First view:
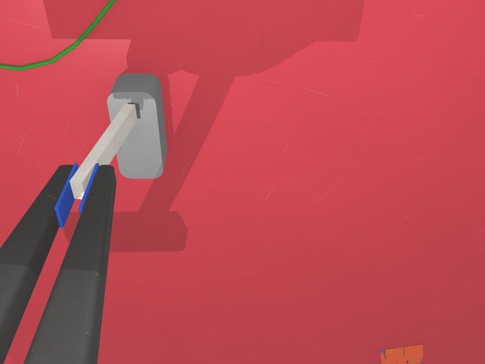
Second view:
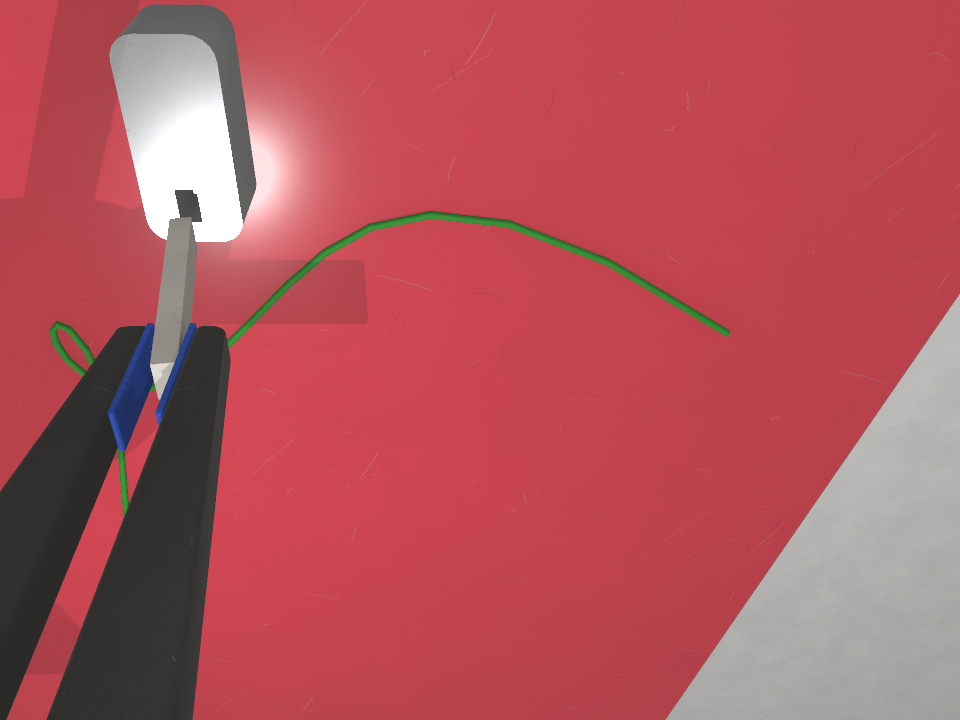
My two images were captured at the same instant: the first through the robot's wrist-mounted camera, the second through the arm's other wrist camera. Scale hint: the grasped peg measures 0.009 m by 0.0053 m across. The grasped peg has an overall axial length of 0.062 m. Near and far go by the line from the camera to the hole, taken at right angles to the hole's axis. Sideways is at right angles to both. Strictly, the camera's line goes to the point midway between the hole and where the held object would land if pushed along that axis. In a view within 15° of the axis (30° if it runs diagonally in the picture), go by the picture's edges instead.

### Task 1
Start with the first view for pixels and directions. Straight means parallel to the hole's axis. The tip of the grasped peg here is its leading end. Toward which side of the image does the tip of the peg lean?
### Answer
Right
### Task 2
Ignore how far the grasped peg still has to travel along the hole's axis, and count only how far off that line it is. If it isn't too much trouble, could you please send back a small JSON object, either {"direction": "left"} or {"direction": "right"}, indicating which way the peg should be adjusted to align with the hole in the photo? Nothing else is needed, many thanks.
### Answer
{"direction": "right"}
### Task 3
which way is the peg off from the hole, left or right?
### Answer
left
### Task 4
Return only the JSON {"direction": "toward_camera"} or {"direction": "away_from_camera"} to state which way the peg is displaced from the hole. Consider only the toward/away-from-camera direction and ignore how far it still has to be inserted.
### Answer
{"direction": "toward_camera"}
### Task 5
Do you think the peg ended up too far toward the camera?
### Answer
Yes
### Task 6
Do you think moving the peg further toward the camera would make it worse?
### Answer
Yes
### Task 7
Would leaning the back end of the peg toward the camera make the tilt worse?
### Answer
No
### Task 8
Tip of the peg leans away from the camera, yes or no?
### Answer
No
